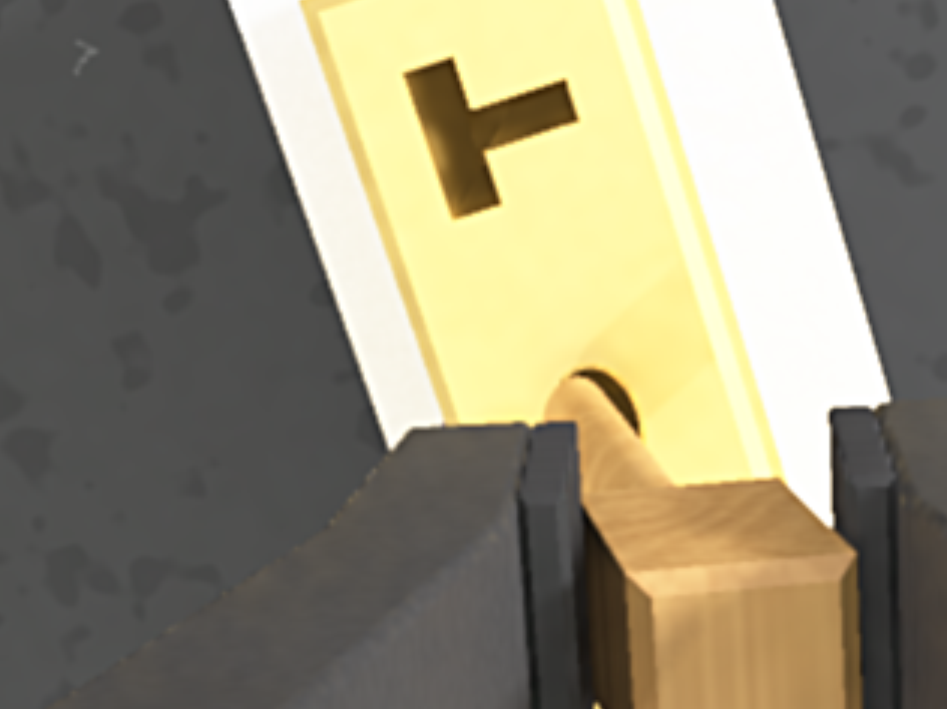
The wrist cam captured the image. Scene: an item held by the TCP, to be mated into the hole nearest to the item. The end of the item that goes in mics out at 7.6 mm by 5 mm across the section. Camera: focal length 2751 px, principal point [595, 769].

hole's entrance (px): [599, 425]
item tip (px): [577, 432]
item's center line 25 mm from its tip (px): [627, 503]
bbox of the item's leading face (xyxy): [541, 377, 614, 486]
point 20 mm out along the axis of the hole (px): [591, 491]
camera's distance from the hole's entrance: 19.4 cm
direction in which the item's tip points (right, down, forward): [-0.12, -0.29, 0.95]
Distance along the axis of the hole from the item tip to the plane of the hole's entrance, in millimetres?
Can't tell exactly when looking along the axis: probably 0 to 21 mm. A look from the side would help.
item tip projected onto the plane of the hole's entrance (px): [579, 420]
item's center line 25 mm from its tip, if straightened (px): [564, 521]
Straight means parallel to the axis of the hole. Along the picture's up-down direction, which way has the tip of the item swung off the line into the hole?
Downward
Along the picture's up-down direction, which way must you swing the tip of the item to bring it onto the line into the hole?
Upward
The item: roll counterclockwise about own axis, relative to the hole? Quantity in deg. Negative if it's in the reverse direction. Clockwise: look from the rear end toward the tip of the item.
-15
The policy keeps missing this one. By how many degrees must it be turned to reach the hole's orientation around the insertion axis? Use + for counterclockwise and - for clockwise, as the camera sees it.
15°
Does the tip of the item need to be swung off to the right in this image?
Yes.
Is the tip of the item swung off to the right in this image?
No.
